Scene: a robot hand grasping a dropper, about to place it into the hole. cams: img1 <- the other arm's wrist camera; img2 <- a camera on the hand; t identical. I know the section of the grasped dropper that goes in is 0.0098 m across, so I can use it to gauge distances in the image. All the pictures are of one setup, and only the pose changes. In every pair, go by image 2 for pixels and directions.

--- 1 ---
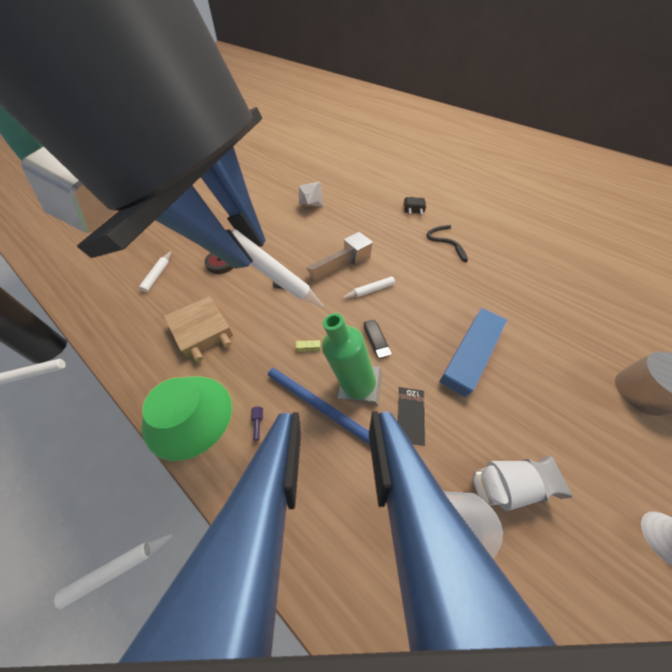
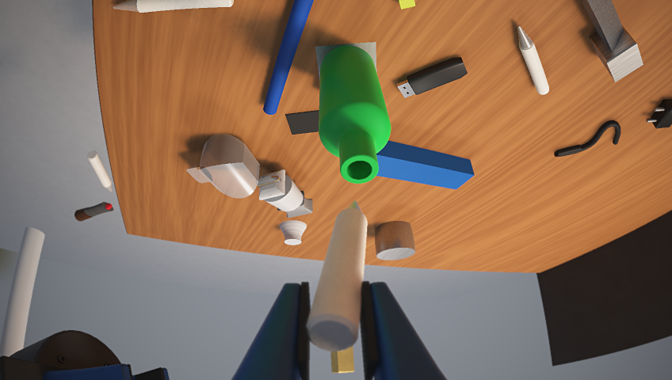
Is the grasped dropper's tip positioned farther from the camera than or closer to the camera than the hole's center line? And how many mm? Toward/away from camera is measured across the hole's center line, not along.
1.3 mm closer
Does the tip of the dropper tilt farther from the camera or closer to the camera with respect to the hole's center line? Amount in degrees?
26° farther
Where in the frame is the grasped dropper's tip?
(354, 202)
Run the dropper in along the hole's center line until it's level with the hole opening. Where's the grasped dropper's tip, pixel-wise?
(351, 168)
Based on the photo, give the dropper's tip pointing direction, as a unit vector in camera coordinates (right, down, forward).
[0.11, -0.33, 0.94]

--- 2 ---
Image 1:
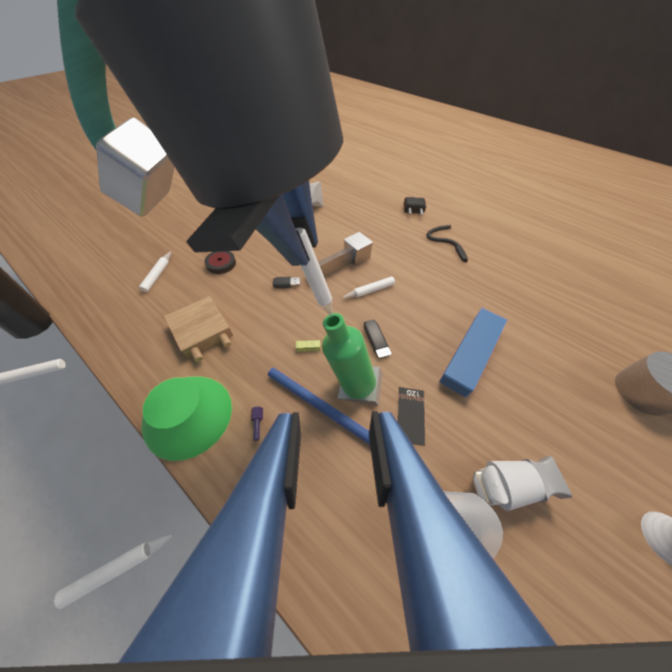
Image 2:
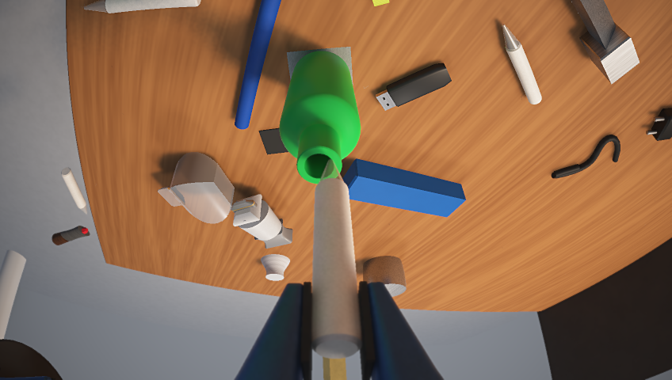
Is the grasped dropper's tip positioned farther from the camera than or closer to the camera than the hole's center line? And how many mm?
2.2 mm closer
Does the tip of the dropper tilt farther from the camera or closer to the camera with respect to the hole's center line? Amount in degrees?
0°
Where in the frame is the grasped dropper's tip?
(330, 161)
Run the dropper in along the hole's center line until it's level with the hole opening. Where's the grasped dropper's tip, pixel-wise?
(330, 161)
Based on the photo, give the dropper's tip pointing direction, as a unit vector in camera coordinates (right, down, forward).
[-0.03, -0.60, 0.80]

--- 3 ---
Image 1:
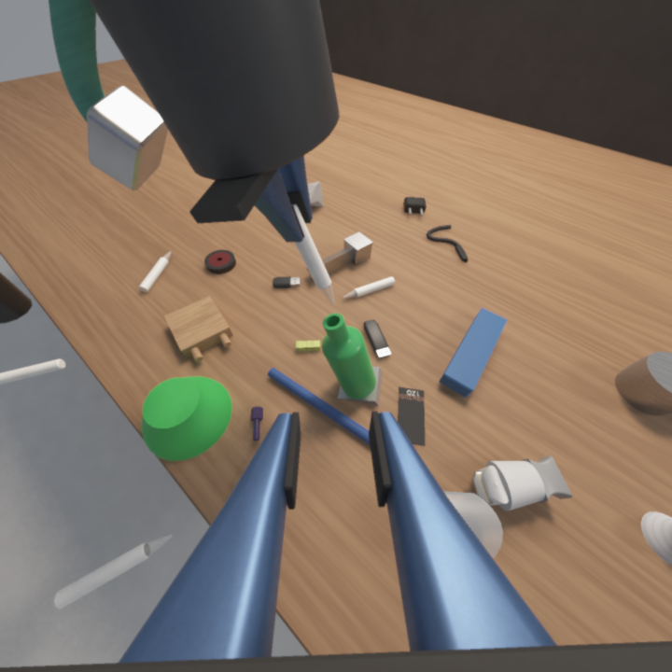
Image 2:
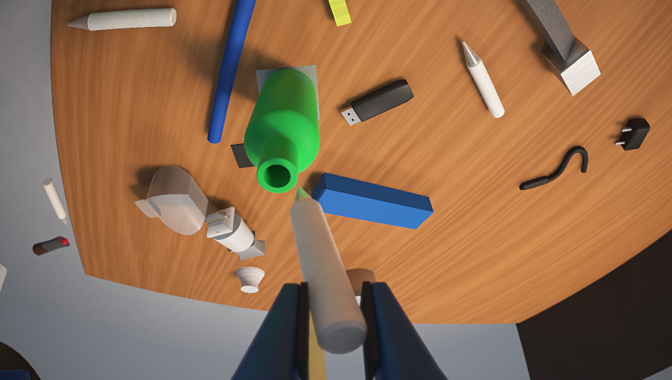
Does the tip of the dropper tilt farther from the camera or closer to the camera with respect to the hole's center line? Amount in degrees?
10° farther
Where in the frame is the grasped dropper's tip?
(299, 189)
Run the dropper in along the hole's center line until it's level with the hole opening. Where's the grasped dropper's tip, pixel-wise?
(299, 177)
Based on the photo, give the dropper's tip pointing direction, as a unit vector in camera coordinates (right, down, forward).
[-0.21, -0.42, 0.88]

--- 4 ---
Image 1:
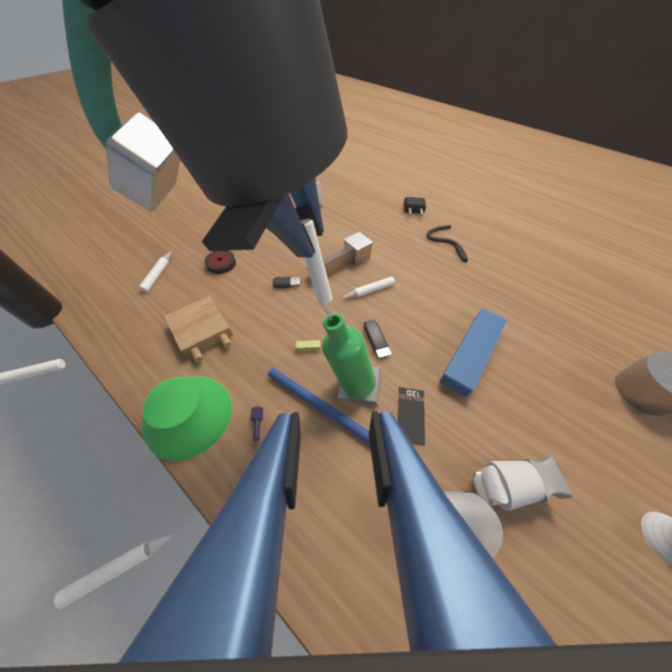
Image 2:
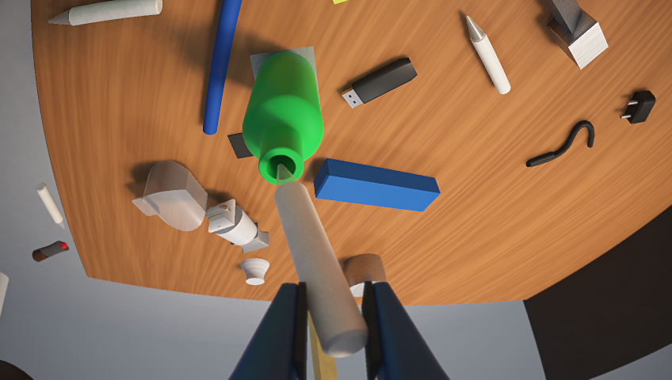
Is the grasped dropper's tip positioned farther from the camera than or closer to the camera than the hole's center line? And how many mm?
1.5 mm closer
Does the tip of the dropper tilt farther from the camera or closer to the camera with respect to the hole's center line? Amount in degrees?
2° farther
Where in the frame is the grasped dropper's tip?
(280, 166)
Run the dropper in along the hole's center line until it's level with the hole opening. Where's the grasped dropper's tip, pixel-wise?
(280, 164)
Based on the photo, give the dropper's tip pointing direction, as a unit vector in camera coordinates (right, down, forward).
[-0.31, -0.57, 0.76]

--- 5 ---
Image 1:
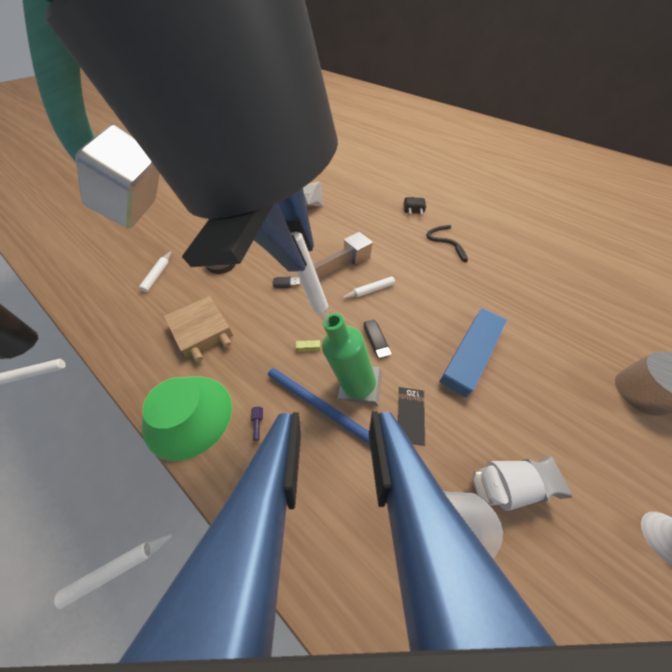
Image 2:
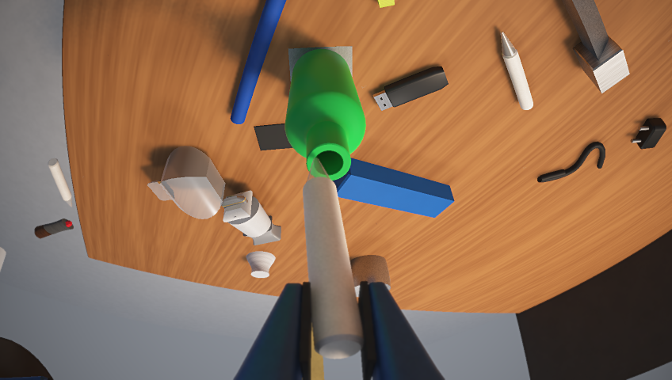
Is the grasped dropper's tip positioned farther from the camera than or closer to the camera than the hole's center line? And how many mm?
2.9 mm closer
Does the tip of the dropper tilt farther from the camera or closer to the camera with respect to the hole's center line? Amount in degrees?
0°
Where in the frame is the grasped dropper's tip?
(315, 159)
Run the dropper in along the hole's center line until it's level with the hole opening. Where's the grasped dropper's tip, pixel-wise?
(315, 157)
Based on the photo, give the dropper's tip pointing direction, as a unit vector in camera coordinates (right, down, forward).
[-0.11, -0.61, 0.79]
